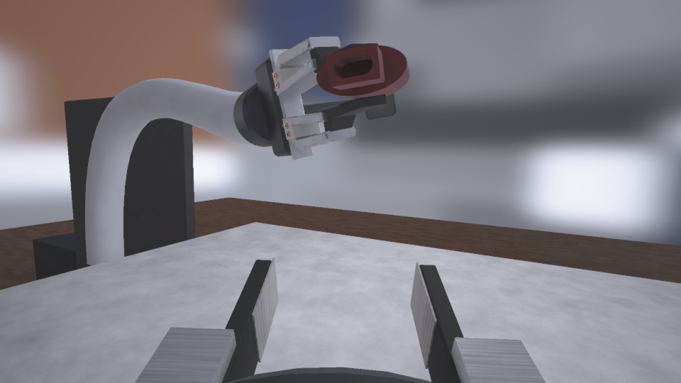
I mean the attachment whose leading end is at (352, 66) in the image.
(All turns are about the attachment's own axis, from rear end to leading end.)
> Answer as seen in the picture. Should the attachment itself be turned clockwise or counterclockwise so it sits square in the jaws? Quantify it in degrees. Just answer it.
Counterclockwise, 3 degrees
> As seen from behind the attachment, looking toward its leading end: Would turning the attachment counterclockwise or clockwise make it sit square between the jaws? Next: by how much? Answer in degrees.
Clockwise, 3 degrees
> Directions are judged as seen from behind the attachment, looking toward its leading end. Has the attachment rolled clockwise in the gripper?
No
